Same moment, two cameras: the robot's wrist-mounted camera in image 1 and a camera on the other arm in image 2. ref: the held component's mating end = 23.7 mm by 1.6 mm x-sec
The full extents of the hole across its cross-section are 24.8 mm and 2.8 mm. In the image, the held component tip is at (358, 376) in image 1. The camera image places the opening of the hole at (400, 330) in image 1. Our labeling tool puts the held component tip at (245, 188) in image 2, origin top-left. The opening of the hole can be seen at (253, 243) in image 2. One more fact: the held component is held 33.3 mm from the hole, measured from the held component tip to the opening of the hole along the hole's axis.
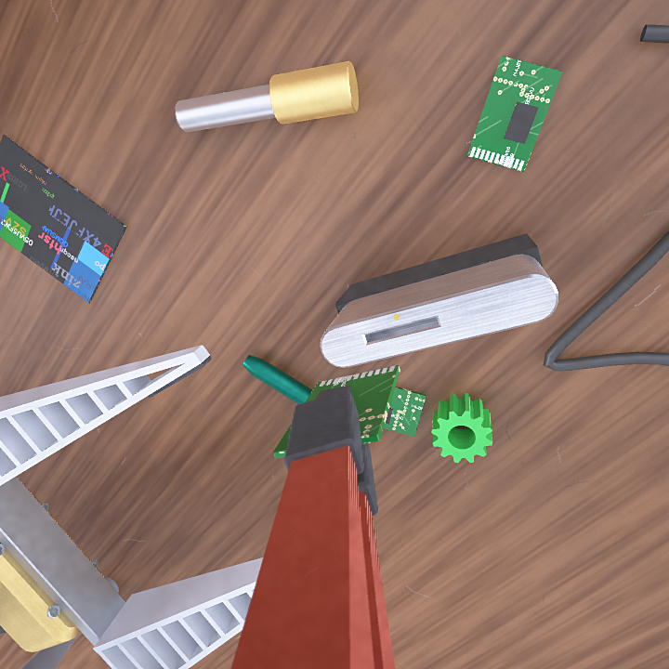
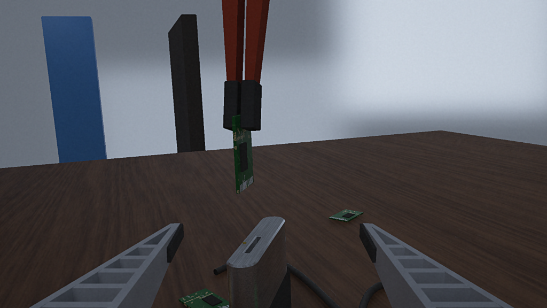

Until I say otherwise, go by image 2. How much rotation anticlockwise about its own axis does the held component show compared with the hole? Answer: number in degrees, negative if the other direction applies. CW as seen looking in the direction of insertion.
-1
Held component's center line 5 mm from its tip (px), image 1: (354, 383)
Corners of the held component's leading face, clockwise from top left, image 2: (236, 193), (250, 182), (253, 182), (239, 194)
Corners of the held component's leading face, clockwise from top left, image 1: (318, 381), (398, 364), (400, 370), (319, 386)
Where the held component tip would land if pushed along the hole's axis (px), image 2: (248, 249)
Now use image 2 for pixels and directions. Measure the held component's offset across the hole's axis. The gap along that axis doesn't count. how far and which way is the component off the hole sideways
2.5 mm left
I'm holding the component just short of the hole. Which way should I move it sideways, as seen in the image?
Right.
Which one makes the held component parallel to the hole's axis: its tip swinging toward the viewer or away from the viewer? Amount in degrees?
0°
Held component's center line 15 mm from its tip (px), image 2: (243, 159)
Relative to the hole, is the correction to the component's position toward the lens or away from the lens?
Away from the lens
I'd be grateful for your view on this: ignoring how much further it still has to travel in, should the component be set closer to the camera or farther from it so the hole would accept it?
farther
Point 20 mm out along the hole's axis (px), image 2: (251, 208)
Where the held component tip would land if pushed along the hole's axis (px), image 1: (376, 336)
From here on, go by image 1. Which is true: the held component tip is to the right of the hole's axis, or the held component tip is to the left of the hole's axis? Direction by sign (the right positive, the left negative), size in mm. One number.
-6.6
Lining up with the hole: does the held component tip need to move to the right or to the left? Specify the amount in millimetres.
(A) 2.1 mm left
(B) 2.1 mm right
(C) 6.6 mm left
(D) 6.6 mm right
D
